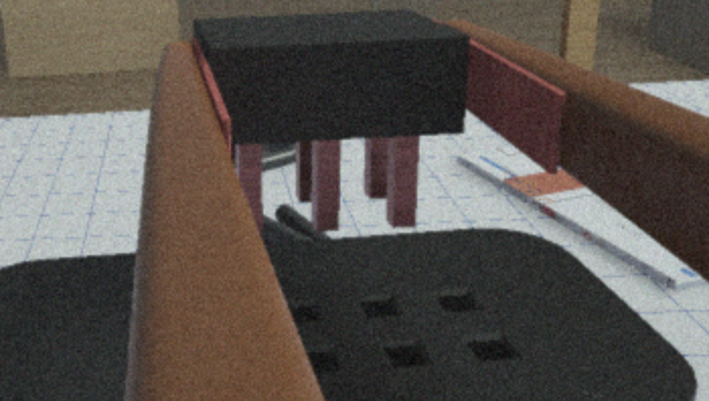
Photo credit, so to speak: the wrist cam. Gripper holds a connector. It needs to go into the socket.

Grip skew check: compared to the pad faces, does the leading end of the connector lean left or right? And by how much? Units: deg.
2° left
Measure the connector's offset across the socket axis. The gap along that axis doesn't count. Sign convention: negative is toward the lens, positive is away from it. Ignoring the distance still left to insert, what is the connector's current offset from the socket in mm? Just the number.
15.9
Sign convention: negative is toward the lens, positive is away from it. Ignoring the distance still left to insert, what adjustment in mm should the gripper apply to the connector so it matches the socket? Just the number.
-15.9
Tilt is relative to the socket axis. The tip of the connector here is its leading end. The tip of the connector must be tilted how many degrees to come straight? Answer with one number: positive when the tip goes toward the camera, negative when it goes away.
-4°
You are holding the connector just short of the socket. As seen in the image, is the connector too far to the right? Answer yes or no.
No
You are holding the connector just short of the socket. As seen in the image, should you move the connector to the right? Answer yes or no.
Yes
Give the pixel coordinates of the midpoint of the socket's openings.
(391, 327)
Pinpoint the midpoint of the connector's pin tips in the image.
(316, 211)
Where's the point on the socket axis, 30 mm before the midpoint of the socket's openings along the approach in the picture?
(395, 138)
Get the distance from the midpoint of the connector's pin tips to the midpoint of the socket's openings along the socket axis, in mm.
10.5
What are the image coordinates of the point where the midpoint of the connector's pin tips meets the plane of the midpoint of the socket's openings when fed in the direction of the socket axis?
(316, 267)
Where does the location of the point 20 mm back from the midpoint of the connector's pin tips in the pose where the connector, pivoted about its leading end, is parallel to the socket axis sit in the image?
(315, 98)
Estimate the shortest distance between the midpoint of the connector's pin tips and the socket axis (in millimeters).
19.6
